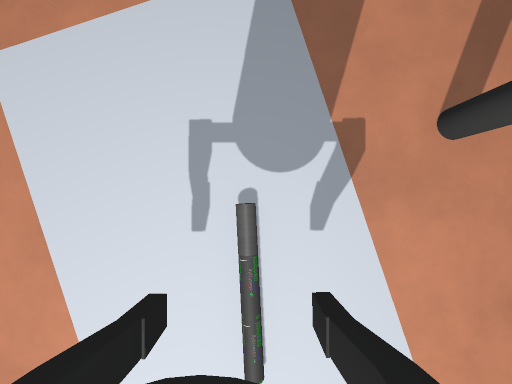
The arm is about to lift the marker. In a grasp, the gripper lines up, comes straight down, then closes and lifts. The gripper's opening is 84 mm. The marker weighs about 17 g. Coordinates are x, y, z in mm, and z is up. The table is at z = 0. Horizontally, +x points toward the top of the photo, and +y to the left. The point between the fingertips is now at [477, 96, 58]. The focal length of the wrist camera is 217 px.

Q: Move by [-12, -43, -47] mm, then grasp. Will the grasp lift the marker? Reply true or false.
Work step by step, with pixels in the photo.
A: Open fingertips: [245, 293] and [350, 293]
Their height above the table: 11 mm
Way in: a finger hits the marker at [244, 284].
Answer: false

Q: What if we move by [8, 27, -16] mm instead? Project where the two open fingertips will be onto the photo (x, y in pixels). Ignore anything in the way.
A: [135, 284] and [263, 283]

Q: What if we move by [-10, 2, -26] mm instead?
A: [179, 304] and [299, 303]
